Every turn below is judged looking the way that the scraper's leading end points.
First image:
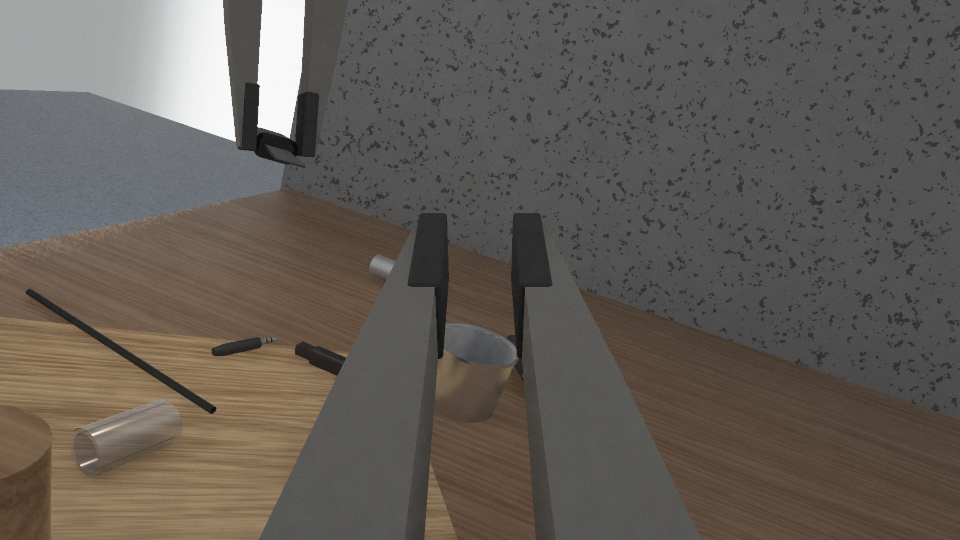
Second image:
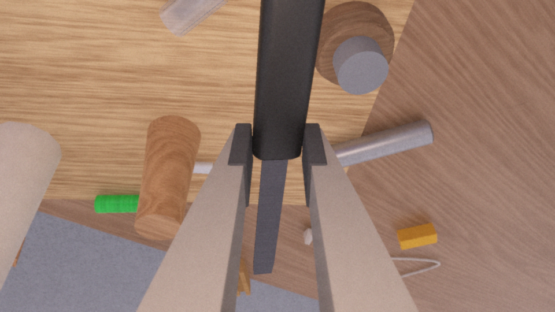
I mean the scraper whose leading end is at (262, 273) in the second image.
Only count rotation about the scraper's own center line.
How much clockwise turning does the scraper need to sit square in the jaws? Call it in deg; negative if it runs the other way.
9.8
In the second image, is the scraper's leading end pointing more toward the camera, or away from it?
away
